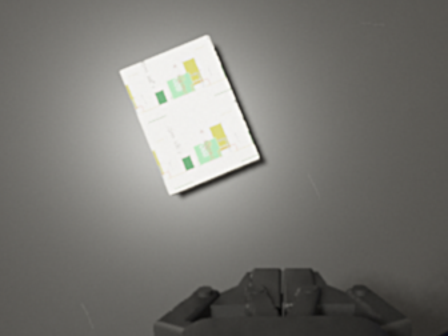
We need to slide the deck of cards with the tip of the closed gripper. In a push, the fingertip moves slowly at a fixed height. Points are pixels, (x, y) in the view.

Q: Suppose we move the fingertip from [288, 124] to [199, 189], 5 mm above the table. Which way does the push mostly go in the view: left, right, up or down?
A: left

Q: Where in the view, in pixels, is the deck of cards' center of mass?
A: [191, 116]

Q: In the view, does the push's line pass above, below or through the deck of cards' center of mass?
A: Below it

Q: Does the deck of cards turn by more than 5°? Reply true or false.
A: true
